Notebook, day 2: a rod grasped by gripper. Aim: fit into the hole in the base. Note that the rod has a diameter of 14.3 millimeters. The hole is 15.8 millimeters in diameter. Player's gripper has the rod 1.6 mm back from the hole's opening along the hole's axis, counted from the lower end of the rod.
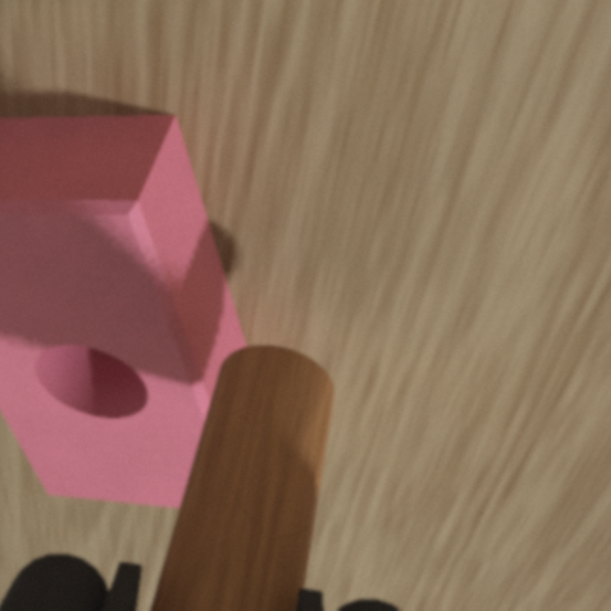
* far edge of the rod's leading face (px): (262, 418)
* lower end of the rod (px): (276, 385)
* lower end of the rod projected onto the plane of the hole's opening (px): (278, 373)
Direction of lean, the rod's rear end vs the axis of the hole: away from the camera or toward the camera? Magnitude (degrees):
toward, 3°
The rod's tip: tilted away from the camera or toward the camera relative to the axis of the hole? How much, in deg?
away, 3°
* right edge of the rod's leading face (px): (332, 403)
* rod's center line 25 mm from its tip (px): (229, 596)
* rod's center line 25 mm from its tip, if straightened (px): (228, 602)
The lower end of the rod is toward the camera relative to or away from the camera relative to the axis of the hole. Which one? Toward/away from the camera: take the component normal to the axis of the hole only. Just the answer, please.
toward
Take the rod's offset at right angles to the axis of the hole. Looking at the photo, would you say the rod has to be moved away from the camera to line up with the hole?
Yes
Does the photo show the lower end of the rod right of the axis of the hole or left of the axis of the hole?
right
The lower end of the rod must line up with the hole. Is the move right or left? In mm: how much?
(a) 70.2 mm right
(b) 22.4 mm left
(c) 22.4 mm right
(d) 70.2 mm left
b
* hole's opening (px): (91, 382)
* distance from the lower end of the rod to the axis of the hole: 26.9 mm
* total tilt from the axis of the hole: 3°
